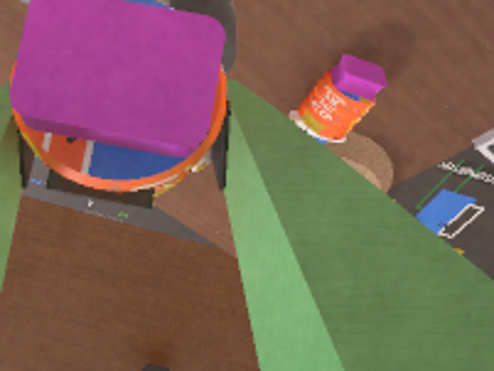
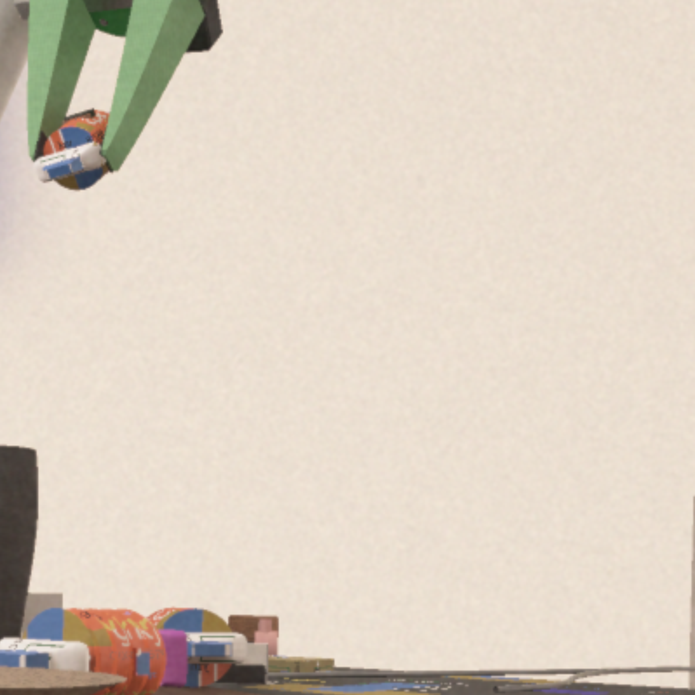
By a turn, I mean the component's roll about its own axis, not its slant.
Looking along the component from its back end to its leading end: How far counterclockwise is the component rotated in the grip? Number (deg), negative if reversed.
-10.6

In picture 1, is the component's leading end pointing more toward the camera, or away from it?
Away

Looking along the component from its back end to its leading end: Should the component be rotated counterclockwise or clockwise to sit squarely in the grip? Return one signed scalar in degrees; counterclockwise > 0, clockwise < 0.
10.6
